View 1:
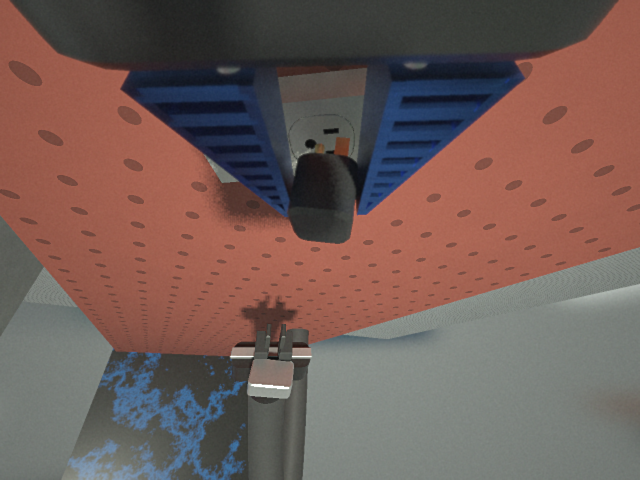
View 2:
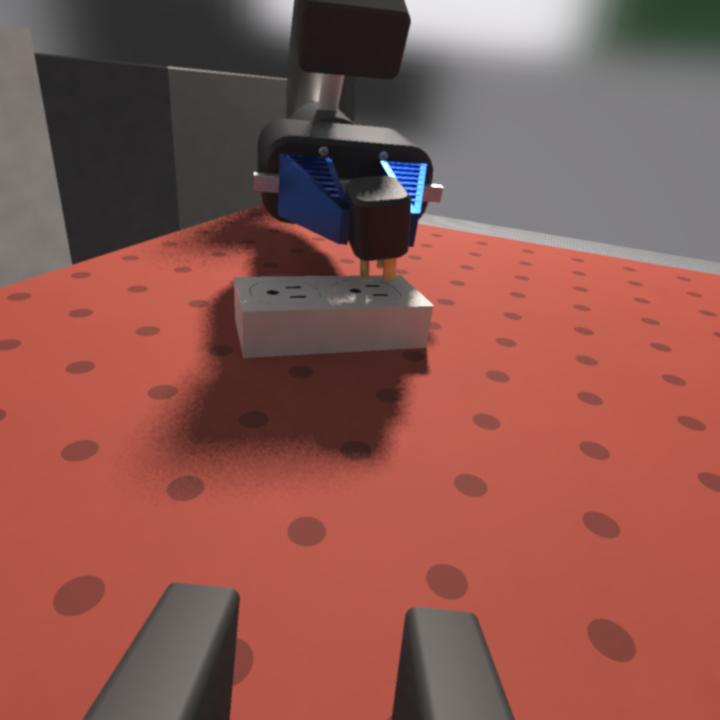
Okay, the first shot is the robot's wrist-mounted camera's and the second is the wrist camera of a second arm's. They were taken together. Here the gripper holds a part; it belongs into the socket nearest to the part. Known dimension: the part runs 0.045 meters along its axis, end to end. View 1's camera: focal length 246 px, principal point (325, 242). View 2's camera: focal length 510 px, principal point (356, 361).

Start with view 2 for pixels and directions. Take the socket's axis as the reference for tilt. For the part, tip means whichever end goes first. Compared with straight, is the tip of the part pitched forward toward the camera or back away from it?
The tip is pitched back away from the camera.

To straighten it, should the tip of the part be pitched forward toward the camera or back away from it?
The tip should be pitched forward toward the camera.

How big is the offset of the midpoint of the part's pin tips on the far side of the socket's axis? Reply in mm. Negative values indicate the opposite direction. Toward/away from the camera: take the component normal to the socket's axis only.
4.4

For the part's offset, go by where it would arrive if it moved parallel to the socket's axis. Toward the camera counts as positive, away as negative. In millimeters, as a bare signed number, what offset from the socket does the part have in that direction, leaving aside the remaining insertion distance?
-4.4

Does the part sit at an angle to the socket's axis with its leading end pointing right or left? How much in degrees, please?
right, 4.9 degrees

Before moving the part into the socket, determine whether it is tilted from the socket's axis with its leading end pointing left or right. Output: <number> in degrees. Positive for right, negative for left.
4.9

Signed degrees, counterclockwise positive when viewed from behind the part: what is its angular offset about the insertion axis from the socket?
-4.4

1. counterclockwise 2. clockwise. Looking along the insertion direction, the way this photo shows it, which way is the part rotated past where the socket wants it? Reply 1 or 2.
2
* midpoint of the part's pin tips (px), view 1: (332, 147)
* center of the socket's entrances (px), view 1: (322, 143)
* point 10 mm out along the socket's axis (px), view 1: (322, 156)
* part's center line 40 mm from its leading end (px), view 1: (321, 220)
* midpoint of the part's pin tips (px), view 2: (376, 274)
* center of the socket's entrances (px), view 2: (366, 290)
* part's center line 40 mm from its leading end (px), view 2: (377, 197)
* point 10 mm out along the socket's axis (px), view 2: (368, 271)
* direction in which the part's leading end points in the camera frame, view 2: [0.01, 0.77, 0.64]
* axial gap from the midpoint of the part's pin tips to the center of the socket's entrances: 7.2 mm
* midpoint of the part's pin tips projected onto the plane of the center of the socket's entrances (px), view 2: (374, 288)
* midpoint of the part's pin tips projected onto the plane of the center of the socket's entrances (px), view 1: (331, 137)

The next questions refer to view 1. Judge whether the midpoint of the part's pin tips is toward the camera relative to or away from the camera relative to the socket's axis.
toward
